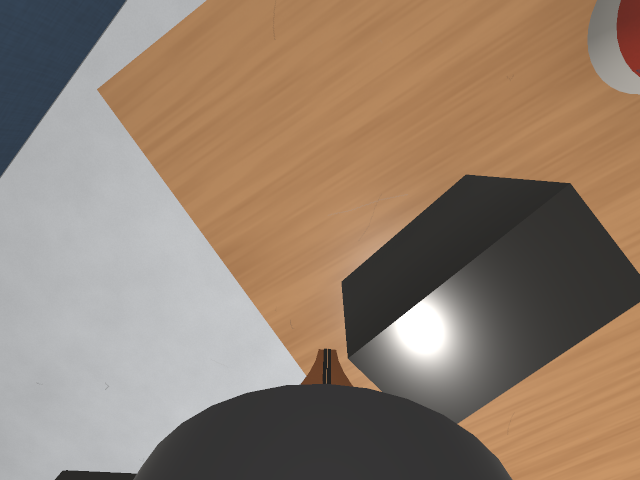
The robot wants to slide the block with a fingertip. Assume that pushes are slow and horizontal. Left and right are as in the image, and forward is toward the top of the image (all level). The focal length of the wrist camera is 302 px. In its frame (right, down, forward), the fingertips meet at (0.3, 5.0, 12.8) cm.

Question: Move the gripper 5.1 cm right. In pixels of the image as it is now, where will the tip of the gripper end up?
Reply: (449, 359)

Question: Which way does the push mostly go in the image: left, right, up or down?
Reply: right

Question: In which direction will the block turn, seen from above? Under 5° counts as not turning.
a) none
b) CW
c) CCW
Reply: c
